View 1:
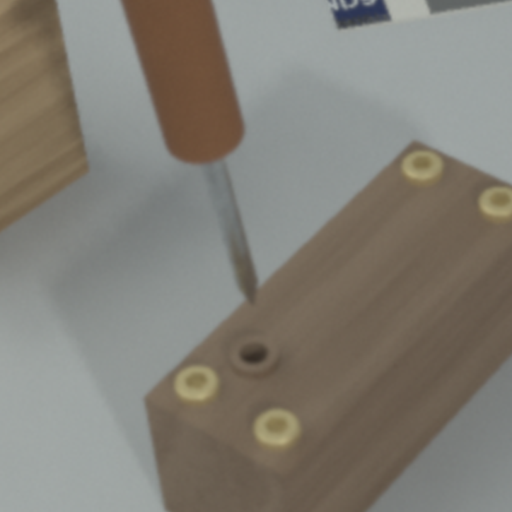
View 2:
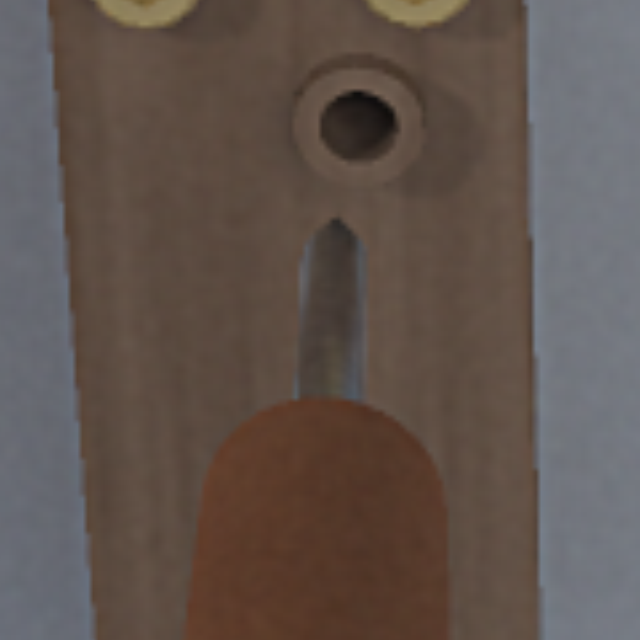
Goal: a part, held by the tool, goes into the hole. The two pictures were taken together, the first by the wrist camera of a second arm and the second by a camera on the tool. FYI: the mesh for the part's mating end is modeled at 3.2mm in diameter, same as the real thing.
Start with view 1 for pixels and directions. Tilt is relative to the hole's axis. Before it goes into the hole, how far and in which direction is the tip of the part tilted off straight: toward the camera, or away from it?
3° away from the camera
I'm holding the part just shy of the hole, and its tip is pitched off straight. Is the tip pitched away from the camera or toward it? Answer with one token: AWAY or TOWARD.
AWAY
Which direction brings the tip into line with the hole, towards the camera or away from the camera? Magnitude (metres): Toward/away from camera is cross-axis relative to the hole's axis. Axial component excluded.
0.000 m
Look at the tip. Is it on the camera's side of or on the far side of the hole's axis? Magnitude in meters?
0.000 m
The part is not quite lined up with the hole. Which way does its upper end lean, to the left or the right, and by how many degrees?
To the left, 6°
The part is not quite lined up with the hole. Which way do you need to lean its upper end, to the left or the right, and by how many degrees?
To the right, 6°
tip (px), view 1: (253, 304)
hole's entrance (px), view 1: (253, 353)
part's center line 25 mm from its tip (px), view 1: (217, 178)
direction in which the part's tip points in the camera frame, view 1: [0.14, 0.52, 0.84]
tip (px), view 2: (336, 221)
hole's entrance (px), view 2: (359, 127)
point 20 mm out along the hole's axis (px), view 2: (339, 315)
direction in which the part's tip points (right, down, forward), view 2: [0.08, -0.21, 0.97]
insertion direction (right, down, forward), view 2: [0.12, -0.33, 0.94]
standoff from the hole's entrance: 0.010 m
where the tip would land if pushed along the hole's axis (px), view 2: (346, 131)
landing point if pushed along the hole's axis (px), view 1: (258, 354)
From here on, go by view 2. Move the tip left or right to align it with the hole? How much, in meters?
0.001 m right
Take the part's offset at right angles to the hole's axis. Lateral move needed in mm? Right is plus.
1 mm
